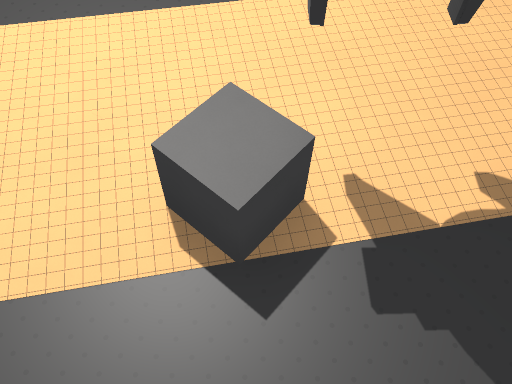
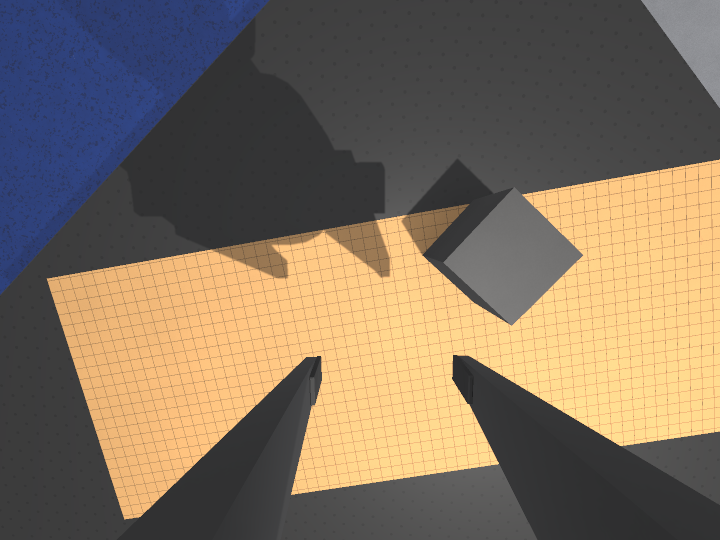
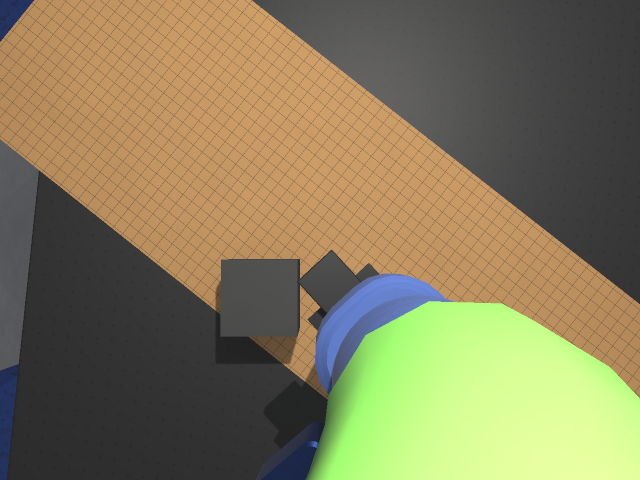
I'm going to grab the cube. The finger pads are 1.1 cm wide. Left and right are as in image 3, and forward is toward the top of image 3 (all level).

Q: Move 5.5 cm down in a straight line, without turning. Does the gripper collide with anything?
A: No.
